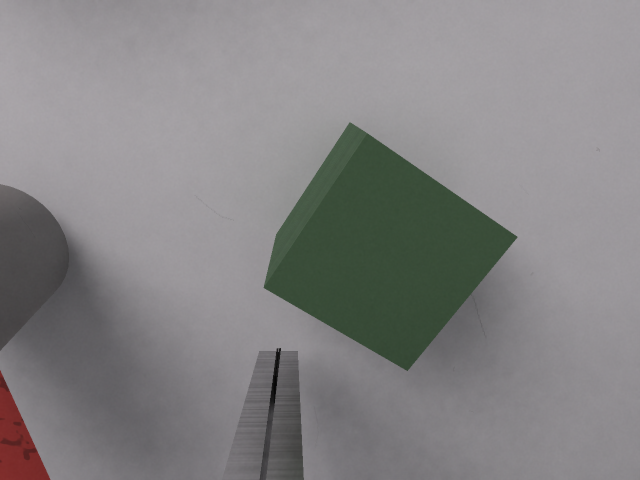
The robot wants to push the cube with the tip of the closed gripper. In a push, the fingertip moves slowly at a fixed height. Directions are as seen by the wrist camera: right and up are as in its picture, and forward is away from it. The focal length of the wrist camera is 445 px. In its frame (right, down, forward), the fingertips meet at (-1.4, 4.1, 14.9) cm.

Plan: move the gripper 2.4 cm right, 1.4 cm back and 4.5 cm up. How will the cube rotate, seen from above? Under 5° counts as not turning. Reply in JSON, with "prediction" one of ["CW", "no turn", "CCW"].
{"prediction": "CW"}

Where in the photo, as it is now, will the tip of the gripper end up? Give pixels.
(355, 226)

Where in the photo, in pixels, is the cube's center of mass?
(376, 235)

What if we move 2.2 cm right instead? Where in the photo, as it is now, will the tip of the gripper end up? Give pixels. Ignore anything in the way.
(345, 362)

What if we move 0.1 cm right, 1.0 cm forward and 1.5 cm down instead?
(285, 397)
